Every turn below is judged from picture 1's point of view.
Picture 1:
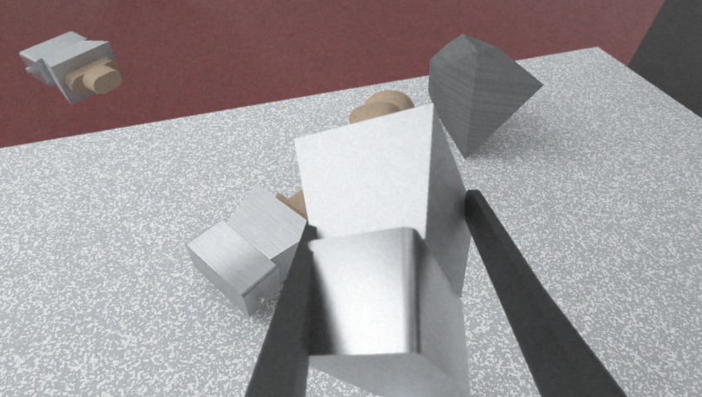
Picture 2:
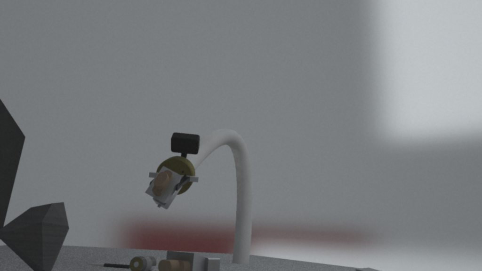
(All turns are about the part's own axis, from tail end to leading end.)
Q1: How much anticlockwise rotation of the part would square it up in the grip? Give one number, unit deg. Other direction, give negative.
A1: -24
